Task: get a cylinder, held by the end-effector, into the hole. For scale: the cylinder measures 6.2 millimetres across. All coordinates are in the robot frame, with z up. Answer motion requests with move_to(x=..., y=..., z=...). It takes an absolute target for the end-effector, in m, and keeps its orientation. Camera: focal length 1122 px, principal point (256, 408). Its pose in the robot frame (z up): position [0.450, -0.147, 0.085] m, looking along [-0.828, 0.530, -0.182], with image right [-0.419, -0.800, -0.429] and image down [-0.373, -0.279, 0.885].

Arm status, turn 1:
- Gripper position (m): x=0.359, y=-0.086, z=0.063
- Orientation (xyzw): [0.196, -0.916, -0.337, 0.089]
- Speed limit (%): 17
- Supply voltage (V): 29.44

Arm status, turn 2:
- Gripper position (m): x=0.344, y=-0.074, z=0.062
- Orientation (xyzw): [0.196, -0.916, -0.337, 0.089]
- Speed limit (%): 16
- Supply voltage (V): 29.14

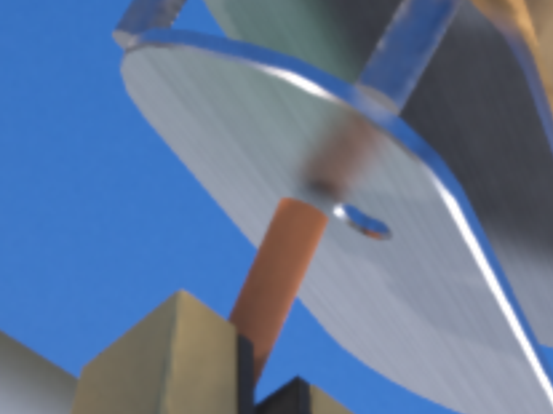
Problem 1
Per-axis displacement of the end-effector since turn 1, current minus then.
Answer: x=-0.015, y=0.012, z=-0.001

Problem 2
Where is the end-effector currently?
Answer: x=0.344, y=-0.074, z=0.062

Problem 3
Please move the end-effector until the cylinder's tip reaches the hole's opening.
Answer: move_to(x=0.342, y=-0.081, z=0.061)
